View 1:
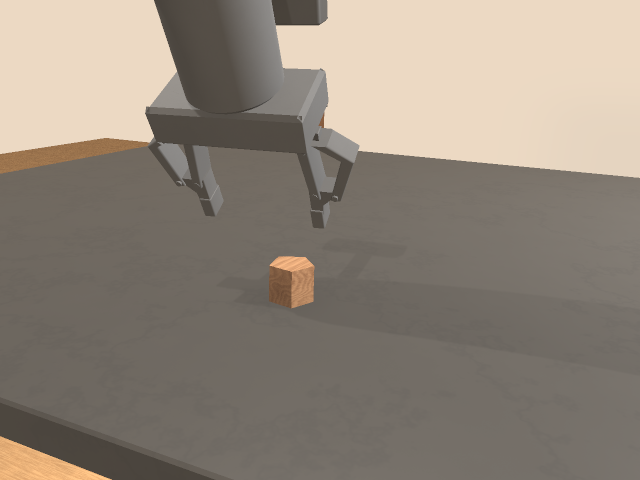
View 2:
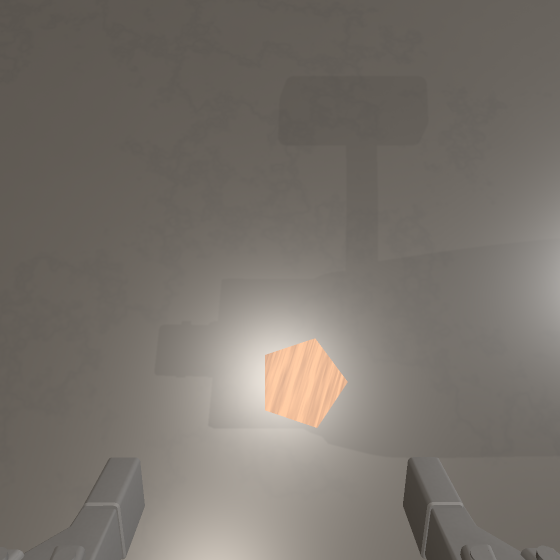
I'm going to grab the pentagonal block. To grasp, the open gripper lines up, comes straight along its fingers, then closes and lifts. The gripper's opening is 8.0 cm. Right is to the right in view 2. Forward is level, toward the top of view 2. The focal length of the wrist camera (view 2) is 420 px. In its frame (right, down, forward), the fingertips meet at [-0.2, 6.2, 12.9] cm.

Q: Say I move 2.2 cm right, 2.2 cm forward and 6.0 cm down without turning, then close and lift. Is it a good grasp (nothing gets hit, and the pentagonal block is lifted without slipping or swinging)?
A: Yes
